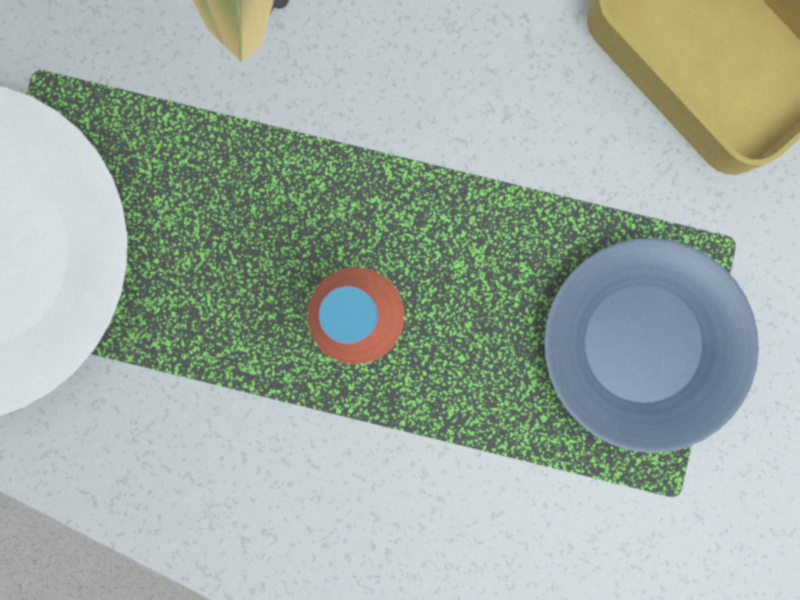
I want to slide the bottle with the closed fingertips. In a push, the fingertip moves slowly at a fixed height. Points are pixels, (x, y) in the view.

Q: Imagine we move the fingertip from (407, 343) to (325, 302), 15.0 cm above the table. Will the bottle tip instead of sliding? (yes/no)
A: yes

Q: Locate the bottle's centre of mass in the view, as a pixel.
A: (361, 316)
